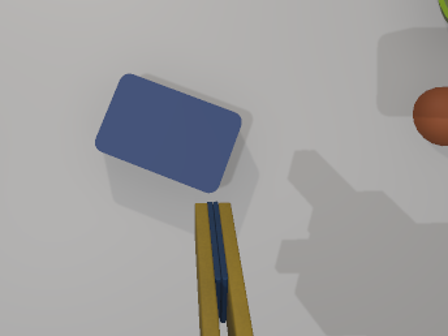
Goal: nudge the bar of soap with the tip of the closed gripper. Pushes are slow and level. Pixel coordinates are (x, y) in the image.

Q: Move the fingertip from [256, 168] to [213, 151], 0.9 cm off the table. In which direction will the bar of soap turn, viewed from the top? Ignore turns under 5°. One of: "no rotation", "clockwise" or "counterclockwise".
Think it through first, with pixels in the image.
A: In the image, it goes mostly left.
The center of mass is at [168, 134].
The push's line passes through the center of mass.
Pushing left, through the center of mass, slides it with almost no turn.
Answer: no rotation
